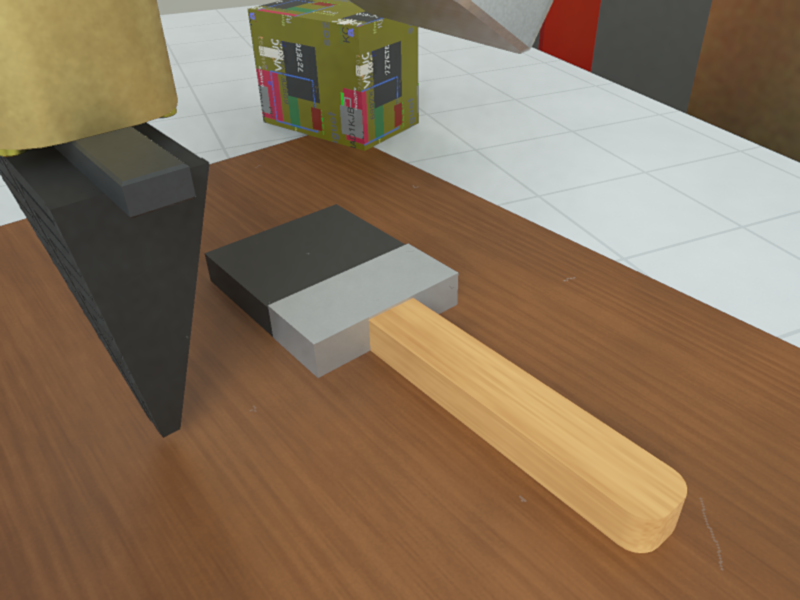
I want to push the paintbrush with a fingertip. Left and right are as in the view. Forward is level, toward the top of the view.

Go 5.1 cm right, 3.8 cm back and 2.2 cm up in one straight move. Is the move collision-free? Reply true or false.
true
